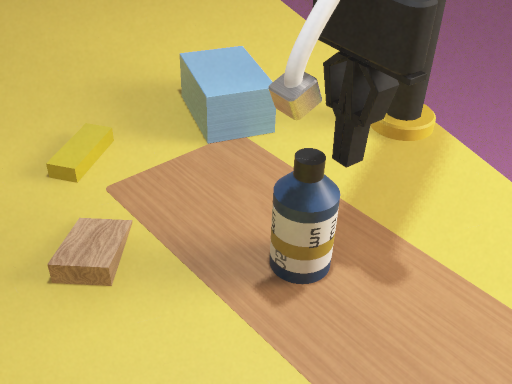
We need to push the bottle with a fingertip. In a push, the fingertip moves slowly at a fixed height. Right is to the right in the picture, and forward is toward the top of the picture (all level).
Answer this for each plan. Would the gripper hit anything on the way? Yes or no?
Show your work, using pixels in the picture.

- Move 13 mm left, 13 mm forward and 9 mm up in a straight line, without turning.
Path of the gripper's tip: (347, 159) to (333, 143)
Height above the table: 111 mm to 120 mm
Nothing is in the way.
Answer: No
